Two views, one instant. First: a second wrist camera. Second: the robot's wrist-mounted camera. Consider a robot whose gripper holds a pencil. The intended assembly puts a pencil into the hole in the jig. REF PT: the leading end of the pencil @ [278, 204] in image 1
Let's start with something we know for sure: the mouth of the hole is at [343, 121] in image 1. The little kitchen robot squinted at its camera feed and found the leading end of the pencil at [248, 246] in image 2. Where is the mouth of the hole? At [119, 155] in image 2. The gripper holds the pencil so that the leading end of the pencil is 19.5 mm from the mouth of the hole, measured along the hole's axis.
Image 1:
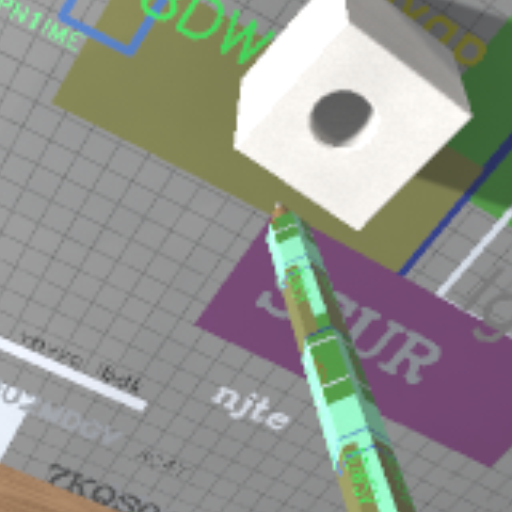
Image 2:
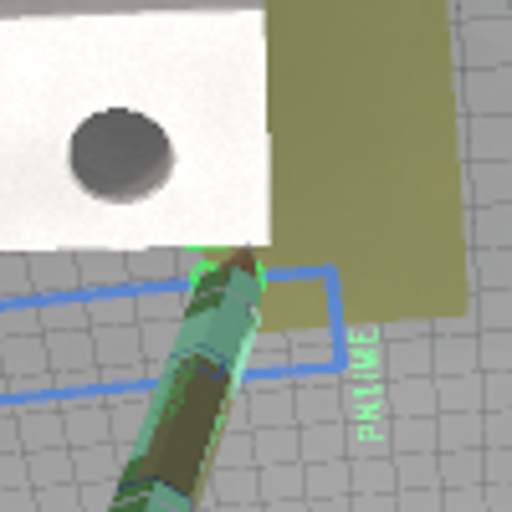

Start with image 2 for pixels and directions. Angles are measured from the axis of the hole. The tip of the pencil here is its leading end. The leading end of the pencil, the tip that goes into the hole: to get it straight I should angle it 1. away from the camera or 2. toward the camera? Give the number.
2
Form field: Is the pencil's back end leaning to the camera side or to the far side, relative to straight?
The back end leans 2° to the camera side.
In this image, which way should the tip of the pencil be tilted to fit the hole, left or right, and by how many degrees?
Left, 10 degrees
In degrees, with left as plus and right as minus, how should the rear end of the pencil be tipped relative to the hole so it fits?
-10°
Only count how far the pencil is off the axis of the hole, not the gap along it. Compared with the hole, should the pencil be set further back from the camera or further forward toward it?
Further forward
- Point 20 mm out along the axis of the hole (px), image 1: [346, 160]
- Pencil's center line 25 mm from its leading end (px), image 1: [295, 253]
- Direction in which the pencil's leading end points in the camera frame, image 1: [-0.23, -0.61, 0.75]
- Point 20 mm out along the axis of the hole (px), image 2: [112, 222]
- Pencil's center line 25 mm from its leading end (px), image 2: [216, 336]
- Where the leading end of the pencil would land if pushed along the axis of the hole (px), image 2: [246, 180]
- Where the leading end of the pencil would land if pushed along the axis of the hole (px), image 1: [279, 164]
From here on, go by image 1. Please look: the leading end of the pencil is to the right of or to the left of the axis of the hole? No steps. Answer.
Left
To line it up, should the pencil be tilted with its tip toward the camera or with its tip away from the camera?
Tilt it 6° with its tip toward the camera.
